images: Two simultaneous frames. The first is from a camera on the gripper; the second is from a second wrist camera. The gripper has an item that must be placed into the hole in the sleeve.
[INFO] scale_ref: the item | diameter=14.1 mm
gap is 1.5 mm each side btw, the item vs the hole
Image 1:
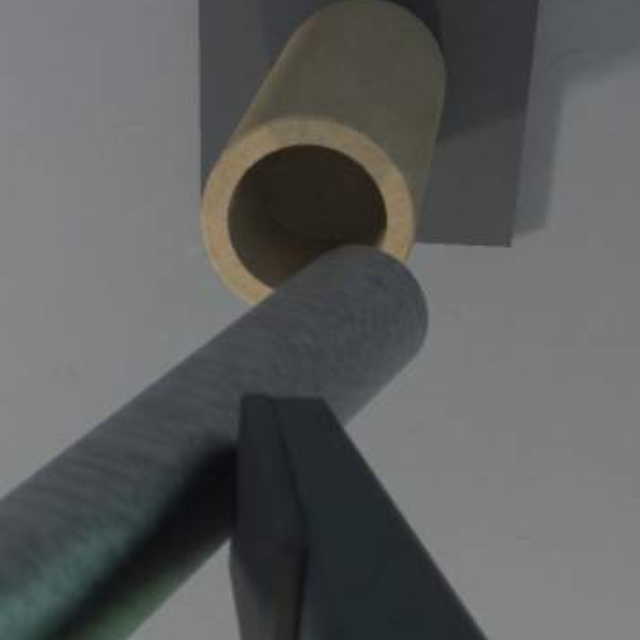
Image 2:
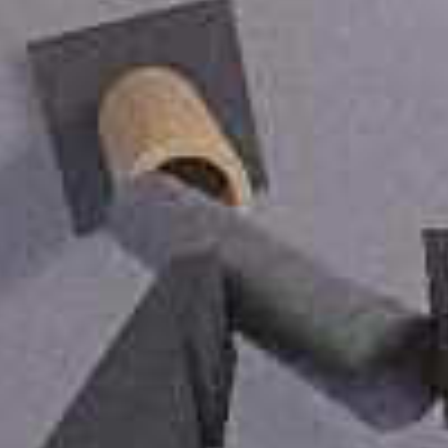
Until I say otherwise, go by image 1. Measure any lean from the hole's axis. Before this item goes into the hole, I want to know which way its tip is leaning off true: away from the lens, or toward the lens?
Toward the lens
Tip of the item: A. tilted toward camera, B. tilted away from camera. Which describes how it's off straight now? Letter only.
A
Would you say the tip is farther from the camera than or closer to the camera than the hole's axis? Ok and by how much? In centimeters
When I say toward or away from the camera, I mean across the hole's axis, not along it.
farther, 0.27 cm
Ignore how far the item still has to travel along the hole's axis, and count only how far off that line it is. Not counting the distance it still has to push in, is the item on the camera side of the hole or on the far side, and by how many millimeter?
On the far side, 2.7 mm.
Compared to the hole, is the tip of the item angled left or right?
Right.
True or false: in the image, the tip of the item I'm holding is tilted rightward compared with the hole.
True
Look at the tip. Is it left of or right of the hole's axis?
right
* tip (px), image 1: (361, 312)
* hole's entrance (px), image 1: (306, 223)
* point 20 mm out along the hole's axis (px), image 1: (277, 296)
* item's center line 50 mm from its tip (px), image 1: (91, 545)
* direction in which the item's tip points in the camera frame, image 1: [0.56, -0.46, 0.69]
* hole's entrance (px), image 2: (186, 203)
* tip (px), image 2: (147, 212)
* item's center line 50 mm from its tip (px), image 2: (314, 318)
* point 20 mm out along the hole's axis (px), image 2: (205, 246)
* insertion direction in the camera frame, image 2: [-0.27, -0.31, 0.91]
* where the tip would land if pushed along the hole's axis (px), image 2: (139, 188)
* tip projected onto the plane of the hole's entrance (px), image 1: (373, 267)
